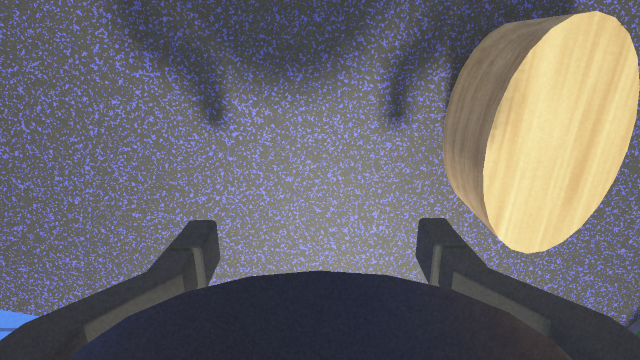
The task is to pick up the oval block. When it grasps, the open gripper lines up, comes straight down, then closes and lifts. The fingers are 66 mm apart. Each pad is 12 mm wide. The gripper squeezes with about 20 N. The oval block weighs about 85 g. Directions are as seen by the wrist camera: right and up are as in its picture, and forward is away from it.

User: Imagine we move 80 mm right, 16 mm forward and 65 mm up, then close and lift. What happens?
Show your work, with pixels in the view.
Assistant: Open fingertips: [443, 60] and [617, 59]
Their height above the table: 21 mm
Way in: clear.
The fingers overlap it by 23 mm from their tips.
Width at the pads: 41 mm
Once gripped, the pads press on it about 20° from head-on.
Weight: about 85 g
Center of mass: [523, 132], 27 mm horizontally from the middle of where it's gripped
The pads can hold that.
Answer: It's held firmly, and lifts cleanly.

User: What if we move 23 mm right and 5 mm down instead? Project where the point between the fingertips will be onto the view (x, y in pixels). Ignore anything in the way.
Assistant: [385, 254]
